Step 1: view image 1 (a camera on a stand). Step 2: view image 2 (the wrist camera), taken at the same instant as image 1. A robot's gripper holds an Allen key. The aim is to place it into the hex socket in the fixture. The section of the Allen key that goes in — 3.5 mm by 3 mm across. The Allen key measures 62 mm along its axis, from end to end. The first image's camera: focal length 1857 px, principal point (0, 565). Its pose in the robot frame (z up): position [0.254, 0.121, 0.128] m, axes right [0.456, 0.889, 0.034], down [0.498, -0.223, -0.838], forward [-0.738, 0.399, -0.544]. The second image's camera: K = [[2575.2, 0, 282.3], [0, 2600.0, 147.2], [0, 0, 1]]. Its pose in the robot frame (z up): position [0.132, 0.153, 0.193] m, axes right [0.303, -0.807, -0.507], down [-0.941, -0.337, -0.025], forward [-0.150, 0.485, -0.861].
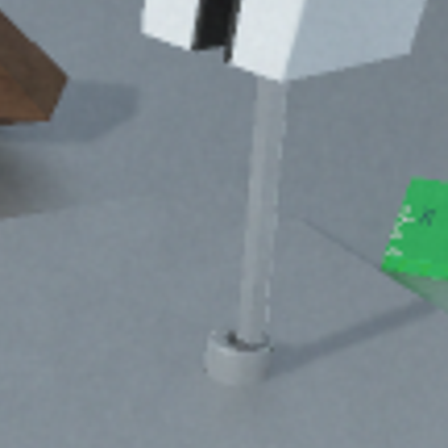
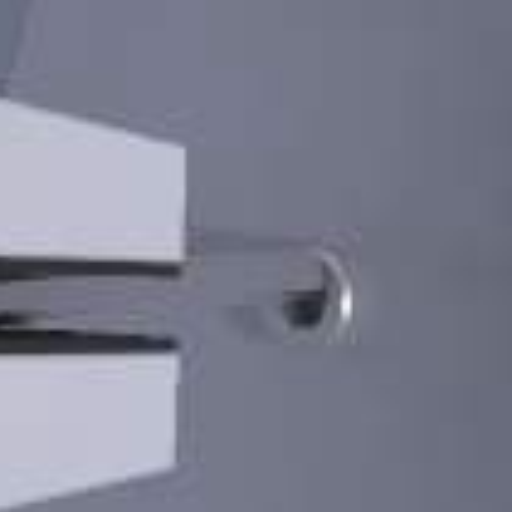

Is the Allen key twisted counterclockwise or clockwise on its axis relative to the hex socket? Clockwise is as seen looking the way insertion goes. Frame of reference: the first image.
counterclockwise
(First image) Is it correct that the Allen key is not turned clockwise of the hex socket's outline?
Yes
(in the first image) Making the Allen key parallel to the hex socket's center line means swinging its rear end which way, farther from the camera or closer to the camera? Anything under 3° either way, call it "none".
none
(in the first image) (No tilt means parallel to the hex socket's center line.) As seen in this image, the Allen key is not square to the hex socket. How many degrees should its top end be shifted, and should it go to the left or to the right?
2 degrees, to the right
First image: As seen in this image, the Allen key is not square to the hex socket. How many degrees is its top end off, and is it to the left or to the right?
2 degrees, to the left
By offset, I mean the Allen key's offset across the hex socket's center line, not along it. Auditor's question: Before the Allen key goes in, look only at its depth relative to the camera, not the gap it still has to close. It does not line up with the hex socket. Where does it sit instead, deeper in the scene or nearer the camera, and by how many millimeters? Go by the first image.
Nearer the camera, 1.5 mm
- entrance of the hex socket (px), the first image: (240, 338)
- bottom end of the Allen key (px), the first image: (250, 339)
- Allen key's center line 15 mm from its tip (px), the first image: (261, 215)
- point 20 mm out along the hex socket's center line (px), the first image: (259, 171)
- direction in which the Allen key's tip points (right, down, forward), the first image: [0.00, 0.83, 0.56]
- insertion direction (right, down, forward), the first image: [-0.03, 0.84, 0.54]
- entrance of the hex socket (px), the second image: (301, 300)
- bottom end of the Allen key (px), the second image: (304, 275)
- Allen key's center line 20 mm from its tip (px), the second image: (156, 285)
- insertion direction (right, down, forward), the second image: [0.51, 0.03, 0.86]
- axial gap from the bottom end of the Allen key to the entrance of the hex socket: 0.7 mm
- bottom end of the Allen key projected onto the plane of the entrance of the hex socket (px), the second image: (309, 275)
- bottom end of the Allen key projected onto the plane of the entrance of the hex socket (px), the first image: (250, 344)
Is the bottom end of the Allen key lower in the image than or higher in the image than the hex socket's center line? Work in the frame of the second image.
higher
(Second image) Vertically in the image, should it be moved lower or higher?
Lower
